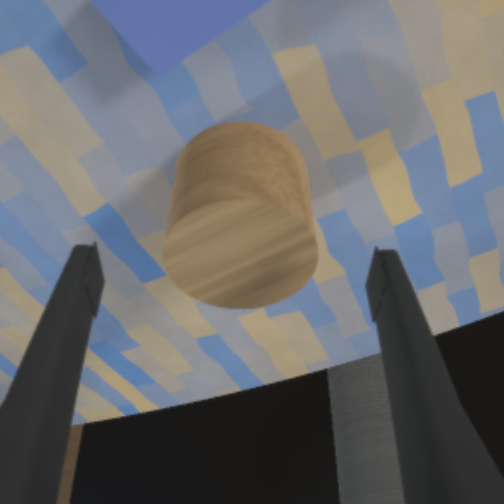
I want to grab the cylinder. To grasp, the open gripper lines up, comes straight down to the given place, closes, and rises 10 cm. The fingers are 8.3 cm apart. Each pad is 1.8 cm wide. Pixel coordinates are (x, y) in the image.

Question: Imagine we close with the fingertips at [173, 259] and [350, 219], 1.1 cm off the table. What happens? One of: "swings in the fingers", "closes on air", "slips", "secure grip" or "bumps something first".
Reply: slips
